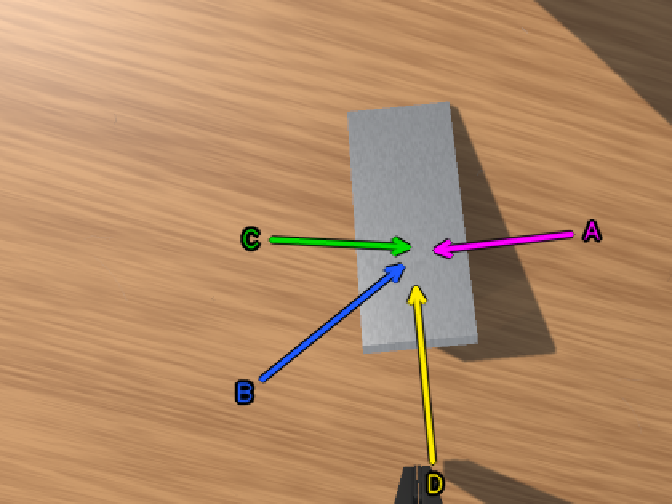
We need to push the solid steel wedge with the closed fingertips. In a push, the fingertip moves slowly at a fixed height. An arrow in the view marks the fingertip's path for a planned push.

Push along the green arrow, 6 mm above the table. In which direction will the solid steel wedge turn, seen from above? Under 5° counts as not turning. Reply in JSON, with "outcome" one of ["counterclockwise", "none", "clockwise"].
{"outcome": "none"}

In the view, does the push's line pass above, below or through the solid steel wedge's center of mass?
Through it

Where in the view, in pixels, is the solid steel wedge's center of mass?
(411, 247)

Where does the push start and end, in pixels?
From (272, 239) to (407, 247)
